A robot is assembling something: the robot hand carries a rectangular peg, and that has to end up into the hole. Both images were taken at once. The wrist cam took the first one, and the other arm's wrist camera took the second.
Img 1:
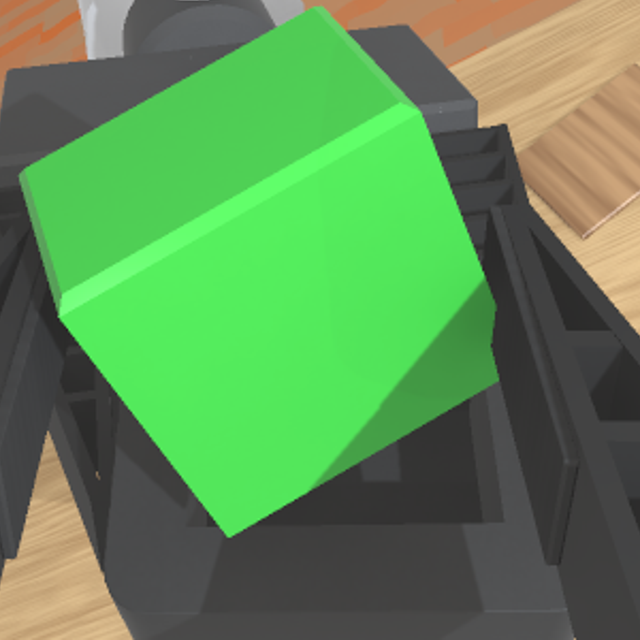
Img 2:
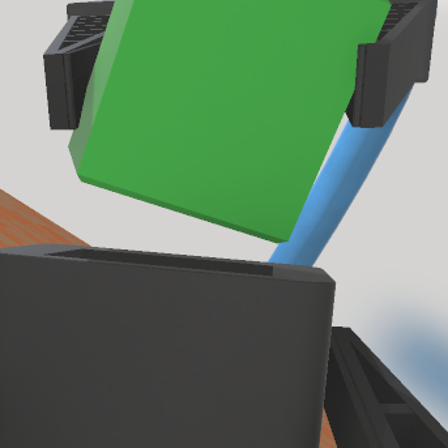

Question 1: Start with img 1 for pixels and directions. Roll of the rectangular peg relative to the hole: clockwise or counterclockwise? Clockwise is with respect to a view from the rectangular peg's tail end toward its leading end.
counterclockwise
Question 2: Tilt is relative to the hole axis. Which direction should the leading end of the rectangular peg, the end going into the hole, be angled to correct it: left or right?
left
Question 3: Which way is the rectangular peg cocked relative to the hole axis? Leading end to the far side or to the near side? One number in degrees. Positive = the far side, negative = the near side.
-9
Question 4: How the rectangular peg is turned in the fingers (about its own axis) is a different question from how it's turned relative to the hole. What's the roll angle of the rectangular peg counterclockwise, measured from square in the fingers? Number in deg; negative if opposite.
+22
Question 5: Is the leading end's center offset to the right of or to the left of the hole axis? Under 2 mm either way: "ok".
ok
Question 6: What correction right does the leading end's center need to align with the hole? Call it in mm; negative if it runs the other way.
0.0
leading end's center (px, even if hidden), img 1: (337, 385)
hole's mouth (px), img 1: (339, 429)
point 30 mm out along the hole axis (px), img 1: (333, 305)
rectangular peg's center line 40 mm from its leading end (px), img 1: (208, 156)
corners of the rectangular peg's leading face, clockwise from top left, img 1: (185, 396), (422, 260), (508, 372), (238, 529)
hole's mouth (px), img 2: (165, 260)
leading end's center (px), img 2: (170, 197)
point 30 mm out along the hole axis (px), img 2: (178, 94)
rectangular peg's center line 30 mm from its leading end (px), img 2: (232, 32)
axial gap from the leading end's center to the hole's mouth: 11.5 mm
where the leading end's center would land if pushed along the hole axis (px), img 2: (165, 260)
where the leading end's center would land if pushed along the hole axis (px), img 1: (339, 427)
